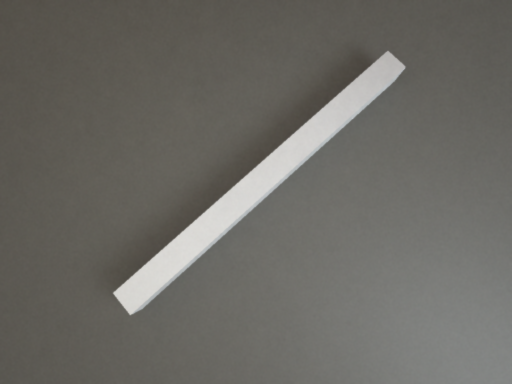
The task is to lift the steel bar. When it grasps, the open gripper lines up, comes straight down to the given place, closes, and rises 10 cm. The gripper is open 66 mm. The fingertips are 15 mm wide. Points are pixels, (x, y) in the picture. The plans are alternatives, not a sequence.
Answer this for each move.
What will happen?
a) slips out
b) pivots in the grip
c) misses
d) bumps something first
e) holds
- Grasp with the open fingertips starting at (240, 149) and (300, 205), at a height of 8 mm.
e
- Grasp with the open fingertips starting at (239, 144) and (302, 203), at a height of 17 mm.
e
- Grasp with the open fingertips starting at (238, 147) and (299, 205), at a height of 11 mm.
e
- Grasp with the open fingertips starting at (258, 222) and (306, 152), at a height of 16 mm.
d
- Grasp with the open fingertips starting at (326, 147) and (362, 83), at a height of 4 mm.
d
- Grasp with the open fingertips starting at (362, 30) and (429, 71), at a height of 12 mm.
c
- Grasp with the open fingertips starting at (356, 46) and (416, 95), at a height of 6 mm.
b
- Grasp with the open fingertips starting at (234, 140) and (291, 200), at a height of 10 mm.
e
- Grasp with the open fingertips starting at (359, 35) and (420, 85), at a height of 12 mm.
b
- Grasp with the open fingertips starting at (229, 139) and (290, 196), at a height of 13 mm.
e
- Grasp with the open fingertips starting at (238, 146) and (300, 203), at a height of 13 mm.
e
